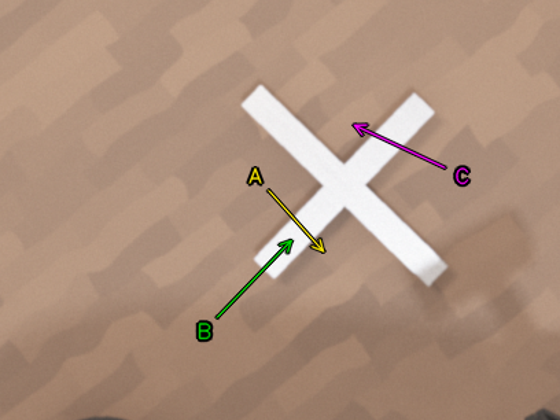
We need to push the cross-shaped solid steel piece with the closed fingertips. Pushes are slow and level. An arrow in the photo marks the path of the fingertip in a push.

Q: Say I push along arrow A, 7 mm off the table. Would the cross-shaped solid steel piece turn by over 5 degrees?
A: Yes.
